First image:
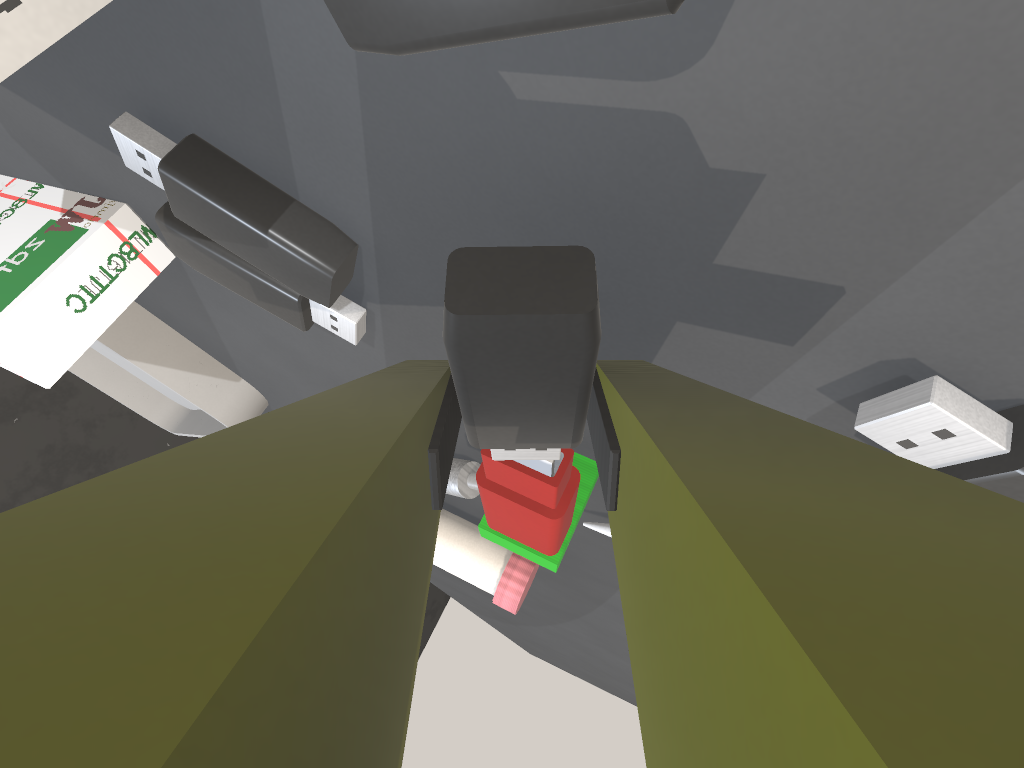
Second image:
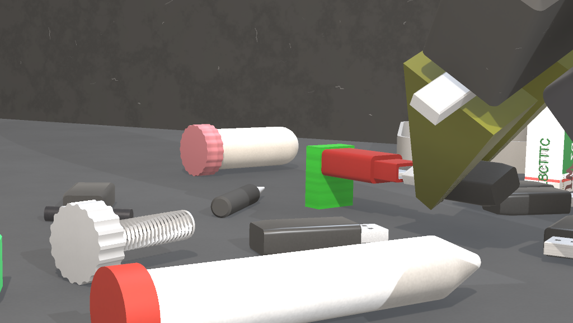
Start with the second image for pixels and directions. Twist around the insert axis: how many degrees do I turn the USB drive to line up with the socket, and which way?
26°, clockwise

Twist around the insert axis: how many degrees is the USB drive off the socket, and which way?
26°, counterclockwise

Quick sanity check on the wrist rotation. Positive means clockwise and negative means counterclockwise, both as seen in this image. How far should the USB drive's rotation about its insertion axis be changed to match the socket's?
26°
